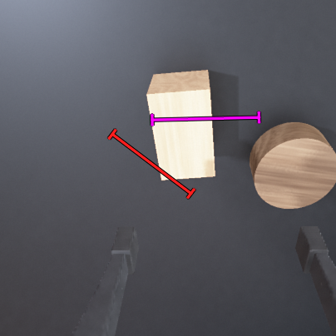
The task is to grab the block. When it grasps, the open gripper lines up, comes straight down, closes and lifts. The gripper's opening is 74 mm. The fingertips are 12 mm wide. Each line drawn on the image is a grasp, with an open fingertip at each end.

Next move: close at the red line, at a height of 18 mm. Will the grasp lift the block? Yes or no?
No
